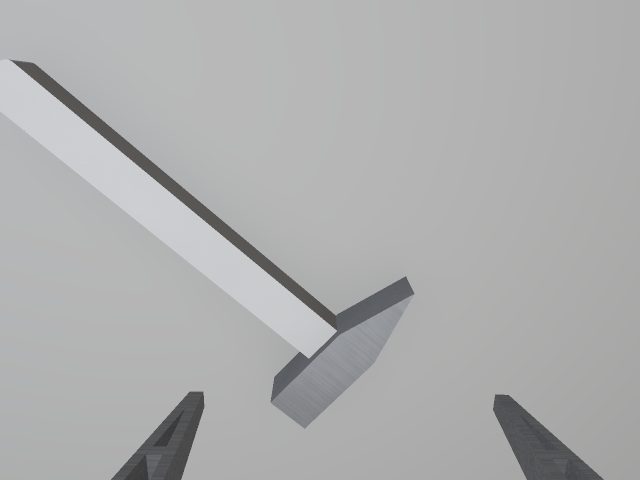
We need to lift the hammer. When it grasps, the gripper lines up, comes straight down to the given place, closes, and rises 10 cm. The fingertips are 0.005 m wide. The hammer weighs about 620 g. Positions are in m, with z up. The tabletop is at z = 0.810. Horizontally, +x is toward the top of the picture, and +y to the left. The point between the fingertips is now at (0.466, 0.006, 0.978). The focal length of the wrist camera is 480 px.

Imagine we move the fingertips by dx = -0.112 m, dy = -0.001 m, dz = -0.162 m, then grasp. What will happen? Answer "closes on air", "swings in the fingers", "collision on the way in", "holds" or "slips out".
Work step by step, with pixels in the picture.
Open fingertips: (271, 397) and (392, 399)
Their height above the table: 0.006 m
Way in: clear.
The fingers overlap it by 0.022 m from their tips.
They meet a corner or a slope.
That's too steep for friction to hold.
Answer: slips out

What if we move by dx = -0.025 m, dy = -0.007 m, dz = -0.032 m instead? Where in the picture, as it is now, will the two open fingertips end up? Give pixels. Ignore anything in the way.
(247, 405) and (473, 407)

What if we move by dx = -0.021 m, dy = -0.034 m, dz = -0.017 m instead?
(325, 422) and (573, 424)

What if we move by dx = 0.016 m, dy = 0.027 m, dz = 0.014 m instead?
(72, 375) and (407, 379)

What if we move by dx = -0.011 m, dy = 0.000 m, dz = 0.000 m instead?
(206, 432) and (490, 435)

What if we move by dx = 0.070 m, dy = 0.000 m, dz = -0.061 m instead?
(229, 127) and (454, 131)

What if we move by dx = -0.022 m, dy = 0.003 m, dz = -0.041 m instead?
(223, 383) and (439, 385)

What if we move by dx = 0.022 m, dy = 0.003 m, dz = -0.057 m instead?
(226, 257) and (440, 260)
